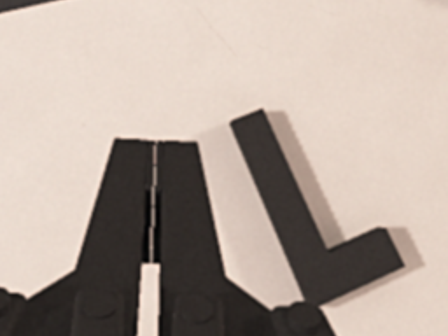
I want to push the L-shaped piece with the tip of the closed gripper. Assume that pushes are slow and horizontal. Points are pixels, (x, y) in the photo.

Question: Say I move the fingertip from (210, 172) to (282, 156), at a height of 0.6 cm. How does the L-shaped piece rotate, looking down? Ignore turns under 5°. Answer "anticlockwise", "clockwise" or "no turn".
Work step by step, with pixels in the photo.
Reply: In the photo, it goes mostly right.
The center of mass is at (303, 215).
The push's line passes above the center of mass.
Pushing right, above the center of mass, turns it clockwise.
Answer: clockwise
